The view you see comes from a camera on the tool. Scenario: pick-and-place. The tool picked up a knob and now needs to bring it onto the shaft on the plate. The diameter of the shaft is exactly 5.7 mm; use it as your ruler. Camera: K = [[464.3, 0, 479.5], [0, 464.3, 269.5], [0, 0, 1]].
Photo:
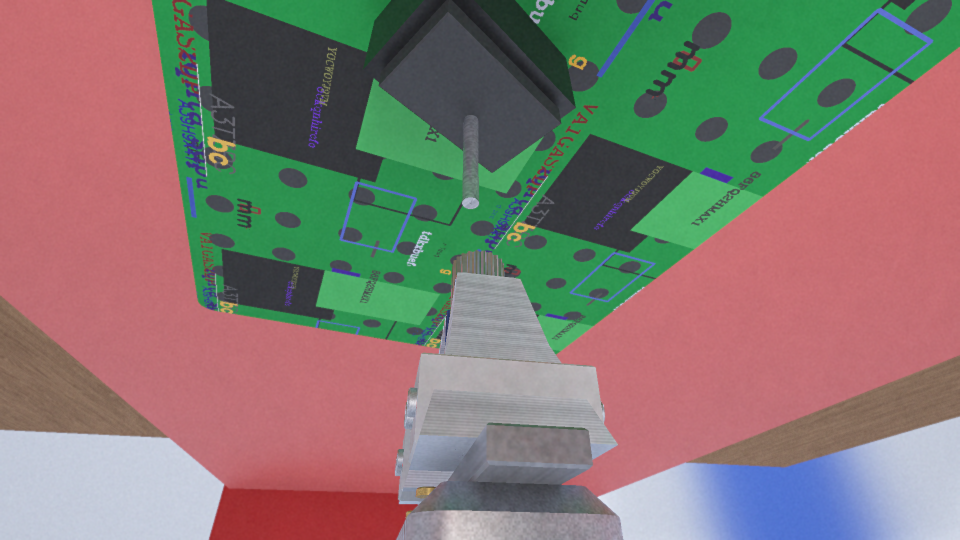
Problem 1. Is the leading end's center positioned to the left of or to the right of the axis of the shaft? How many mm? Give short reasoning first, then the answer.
Leading end at (478, 266), shaft at (470, 203)
Gap along the axis ≈ 25.9 mm
Pushed straight on, it lands at (477, 204)
Its miss has a component of 7.3 px to the right
Scale that way ≈ 2.93 px/mm
Offset = 7.3 / 2.93 = 2.5 mm
Answer: Right, 2.5 mm
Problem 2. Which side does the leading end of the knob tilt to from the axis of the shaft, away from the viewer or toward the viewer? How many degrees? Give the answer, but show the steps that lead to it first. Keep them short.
Leading end at (478, 266)
10 mm back along its center line: (478, 293)
If it were straight, that would be at (478, 294)
The difference has a component of 0.8 px toward the viewer
At about 1.77 px/mm, that's 0.8 / 1.77 = 0.5 mm
Its tail end leans asin(0.5 / 10) = 3° that way, so its leading end points away from the viewer
Answer: Away, 3°
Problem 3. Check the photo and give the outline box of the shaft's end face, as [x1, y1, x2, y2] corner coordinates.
[462, 197, 478, 208]
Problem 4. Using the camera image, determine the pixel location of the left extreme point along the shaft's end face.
(462, 203)
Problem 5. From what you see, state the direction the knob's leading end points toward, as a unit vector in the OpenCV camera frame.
[0.00, -0.79, 0.61]
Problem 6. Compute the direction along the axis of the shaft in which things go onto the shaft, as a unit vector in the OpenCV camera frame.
[-0.01, -0.82, 0.57]
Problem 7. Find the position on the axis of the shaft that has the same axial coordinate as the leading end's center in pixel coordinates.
(470, 265)
